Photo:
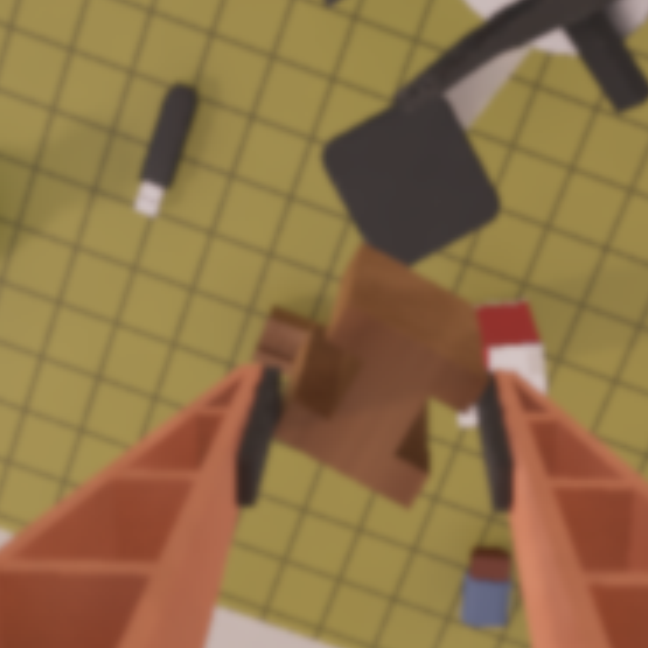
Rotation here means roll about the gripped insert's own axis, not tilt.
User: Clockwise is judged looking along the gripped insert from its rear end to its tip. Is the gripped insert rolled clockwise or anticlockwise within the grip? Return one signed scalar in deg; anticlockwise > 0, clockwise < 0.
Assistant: -28

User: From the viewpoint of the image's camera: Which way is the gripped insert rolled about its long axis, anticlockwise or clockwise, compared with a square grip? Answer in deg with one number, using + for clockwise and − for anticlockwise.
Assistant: 28
